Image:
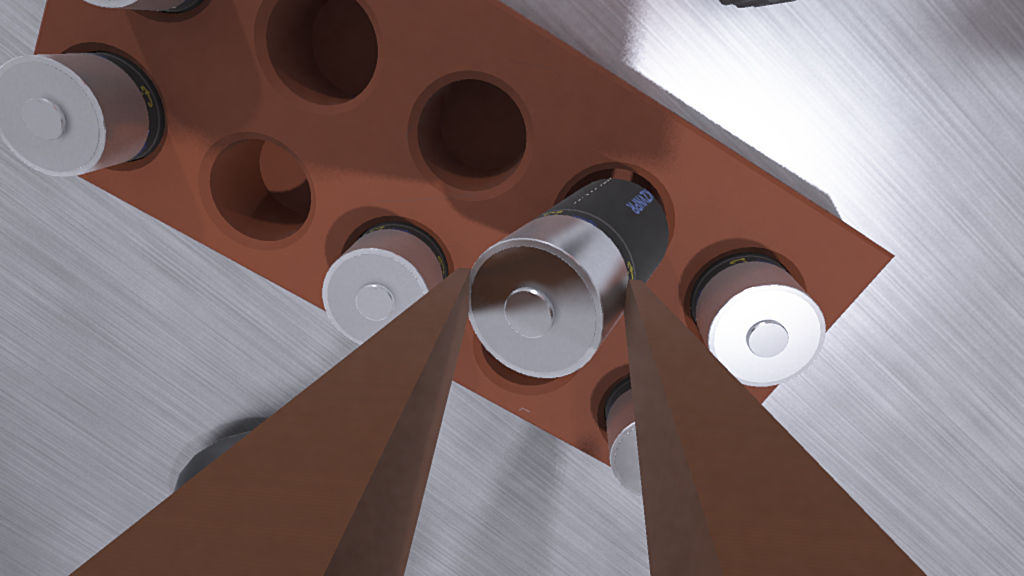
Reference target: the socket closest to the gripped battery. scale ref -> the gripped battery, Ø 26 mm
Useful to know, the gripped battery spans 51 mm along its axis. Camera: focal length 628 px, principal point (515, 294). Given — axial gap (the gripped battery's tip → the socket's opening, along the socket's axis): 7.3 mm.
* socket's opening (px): (612, 223)
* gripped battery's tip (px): (614, 232)
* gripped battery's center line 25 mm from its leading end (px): (579, 265)
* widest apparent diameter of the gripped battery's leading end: 109 px
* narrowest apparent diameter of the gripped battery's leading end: 101 px
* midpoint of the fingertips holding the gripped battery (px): (548, 288)
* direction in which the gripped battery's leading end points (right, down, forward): [0.42, -0.35, 0.84]
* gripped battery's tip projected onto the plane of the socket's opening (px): (612, 224)
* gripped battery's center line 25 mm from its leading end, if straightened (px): (622, 268)
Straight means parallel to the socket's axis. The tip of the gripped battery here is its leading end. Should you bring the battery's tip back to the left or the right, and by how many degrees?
The left, 20°
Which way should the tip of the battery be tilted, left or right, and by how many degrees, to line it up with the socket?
Left, 20 degrees
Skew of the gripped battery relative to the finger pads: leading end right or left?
right
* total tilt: 20°
